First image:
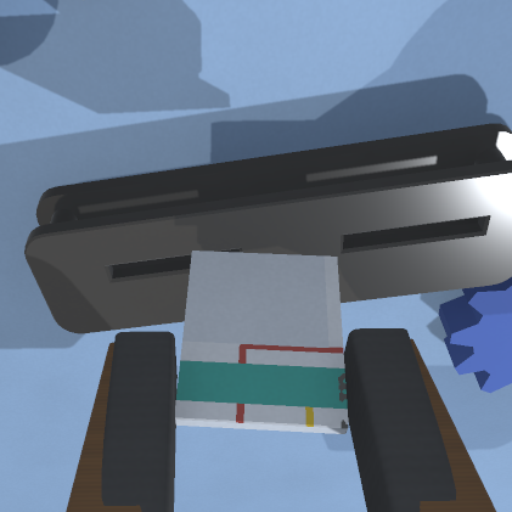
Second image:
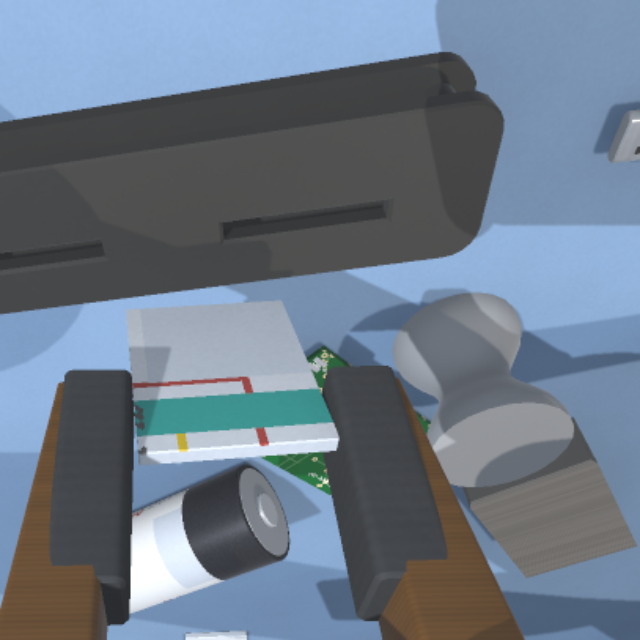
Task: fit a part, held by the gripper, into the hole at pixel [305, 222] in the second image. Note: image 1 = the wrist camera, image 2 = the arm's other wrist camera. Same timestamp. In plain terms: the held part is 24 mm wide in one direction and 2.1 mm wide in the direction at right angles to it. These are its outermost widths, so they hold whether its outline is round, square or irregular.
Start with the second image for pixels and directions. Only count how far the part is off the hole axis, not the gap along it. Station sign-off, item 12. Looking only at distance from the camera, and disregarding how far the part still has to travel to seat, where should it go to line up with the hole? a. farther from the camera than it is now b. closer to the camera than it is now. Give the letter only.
b

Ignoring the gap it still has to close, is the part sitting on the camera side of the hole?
No

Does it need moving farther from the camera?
No.

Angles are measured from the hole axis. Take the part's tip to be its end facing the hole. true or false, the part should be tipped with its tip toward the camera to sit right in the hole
true

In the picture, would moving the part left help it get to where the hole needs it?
No

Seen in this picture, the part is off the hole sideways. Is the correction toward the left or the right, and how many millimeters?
Toward the right, 17 mm

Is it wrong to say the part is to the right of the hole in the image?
Yes

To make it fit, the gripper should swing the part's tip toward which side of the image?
Right

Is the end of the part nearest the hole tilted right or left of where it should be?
left

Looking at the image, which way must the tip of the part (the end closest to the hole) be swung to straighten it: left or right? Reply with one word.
right

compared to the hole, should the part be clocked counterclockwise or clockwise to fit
counterclockwise
